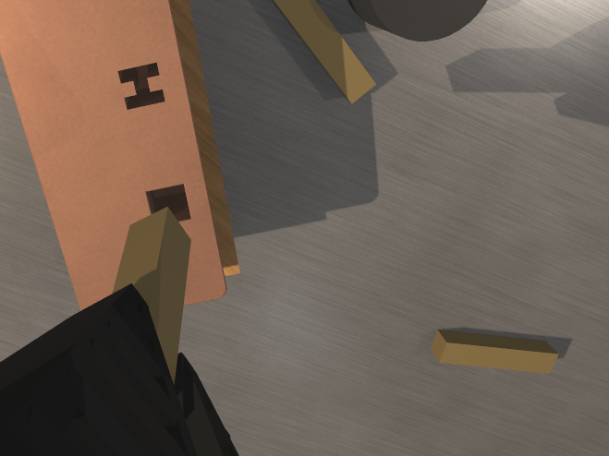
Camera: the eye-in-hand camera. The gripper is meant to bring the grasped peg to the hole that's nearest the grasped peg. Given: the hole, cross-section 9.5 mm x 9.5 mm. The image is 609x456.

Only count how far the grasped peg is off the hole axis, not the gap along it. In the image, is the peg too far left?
Yes
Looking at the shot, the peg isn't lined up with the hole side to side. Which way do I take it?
Right
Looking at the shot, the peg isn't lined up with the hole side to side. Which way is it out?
Left
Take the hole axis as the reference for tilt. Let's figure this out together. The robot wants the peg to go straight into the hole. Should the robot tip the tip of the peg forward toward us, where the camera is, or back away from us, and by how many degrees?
Back away from us, 9.7 degrees.
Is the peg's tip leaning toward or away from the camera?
It's leaning toward the camera.
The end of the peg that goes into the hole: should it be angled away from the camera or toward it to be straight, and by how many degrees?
Away from the camera, 9.7°
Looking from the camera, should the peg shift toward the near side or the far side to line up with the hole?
Far side
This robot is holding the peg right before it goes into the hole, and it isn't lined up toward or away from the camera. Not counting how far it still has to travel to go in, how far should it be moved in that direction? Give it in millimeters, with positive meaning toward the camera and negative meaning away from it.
-8.3 mm
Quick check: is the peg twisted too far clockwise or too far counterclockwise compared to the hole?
counterclockwise
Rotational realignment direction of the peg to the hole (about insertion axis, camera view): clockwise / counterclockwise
clockwise
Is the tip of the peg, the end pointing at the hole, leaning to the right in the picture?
Yes
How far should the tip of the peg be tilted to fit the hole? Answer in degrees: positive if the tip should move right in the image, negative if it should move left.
-6.4°
